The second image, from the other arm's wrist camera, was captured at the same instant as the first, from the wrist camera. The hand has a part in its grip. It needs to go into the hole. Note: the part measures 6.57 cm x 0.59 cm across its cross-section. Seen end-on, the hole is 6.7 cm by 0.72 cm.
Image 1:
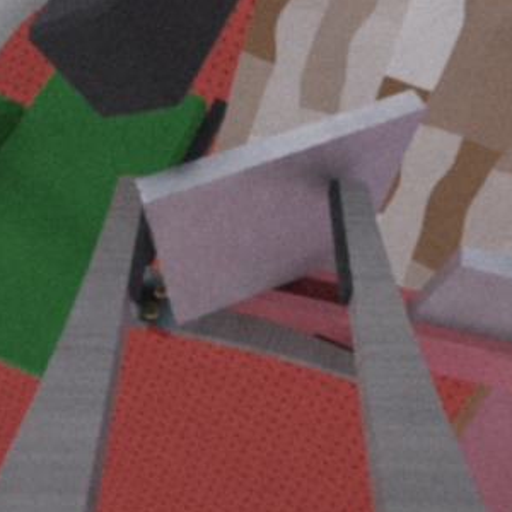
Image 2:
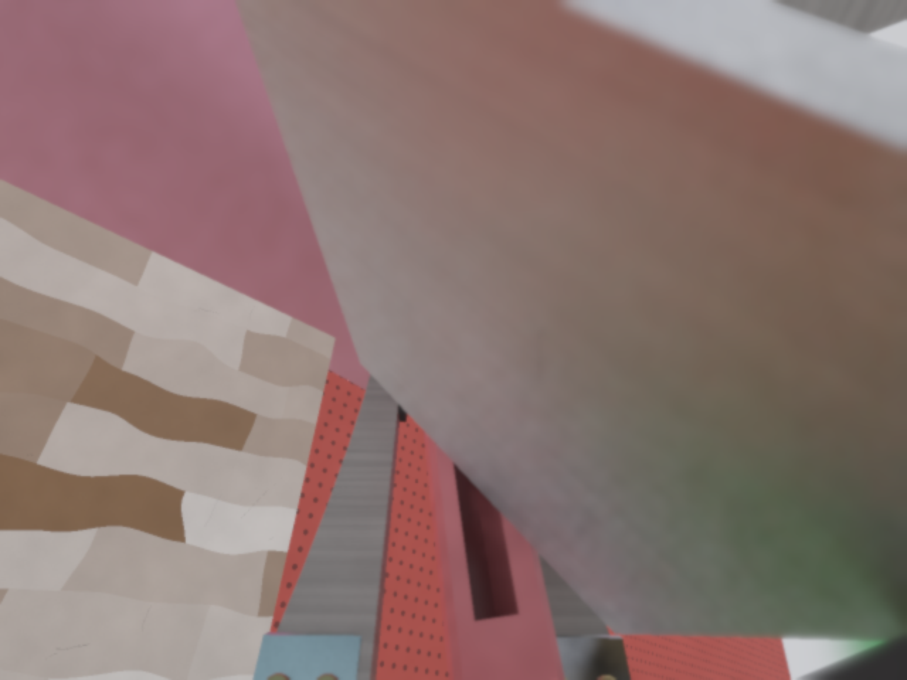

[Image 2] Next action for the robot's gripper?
Tilt the part's rear end 2 deg away from the viewer, pivoting on its leading end. Turn it 35 deg clockwise, as seen from its rear end. Shift the part 4 mm to the left and 9 mm away from the viewer. Then push it straight in.

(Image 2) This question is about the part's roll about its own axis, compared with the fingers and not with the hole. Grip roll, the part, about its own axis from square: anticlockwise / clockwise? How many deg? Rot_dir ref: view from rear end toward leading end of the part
24 deg anticlockwise
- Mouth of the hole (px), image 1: [297, 284]
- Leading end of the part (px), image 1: [268, 280]
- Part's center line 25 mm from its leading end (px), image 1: [273, 247]
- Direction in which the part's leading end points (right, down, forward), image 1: [-0.01, 0.51, 0.86]
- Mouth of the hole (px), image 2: [465, 421]
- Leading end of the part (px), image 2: [479, 467]
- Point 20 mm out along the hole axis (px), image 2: [472, 371]
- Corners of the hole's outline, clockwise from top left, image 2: [429, 293], [459, 291], [519, 614], [474, 621]
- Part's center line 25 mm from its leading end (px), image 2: [488, 413]
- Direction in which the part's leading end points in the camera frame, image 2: [0.00, 0.54, 0.84]
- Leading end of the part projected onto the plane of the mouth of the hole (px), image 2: [479, 468]
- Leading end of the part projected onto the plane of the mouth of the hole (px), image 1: [268, 281]
